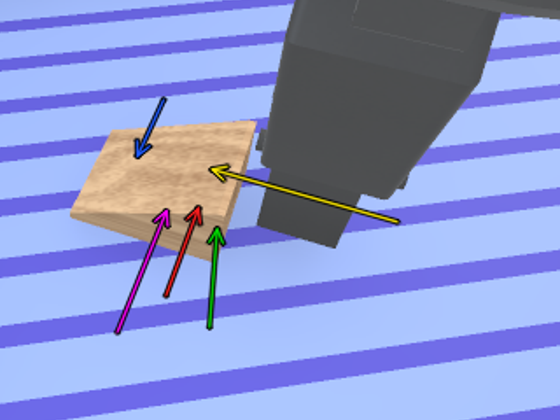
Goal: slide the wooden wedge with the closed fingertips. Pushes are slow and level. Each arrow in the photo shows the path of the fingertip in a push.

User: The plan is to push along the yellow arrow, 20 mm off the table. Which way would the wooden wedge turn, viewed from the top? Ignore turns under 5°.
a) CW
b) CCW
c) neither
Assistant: c
